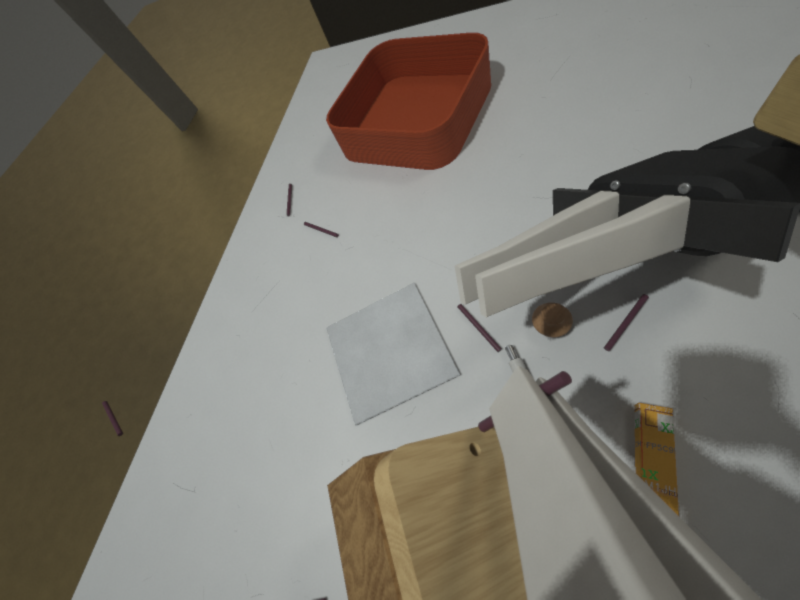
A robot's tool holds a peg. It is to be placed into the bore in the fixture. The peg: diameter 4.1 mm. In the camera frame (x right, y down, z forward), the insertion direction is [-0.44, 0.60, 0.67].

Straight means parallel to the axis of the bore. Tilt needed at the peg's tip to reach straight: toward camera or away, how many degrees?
Toward, 5°
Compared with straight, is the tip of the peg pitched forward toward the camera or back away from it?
The tip is pitched back away from the camera.
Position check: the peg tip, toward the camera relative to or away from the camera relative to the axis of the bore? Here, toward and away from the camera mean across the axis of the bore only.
Away
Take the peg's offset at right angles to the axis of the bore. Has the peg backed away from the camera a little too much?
Yes
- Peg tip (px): (482, 426)
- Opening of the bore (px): (475, 449)
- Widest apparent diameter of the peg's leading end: 11 px
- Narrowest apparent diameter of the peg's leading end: 8 px
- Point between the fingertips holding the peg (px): (518, 395)
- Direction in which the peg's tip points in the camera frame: [-0.37, 0.59, 0.72]
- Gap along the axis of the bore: 4.0 mm
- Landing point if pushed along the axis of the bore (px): (476, 430)
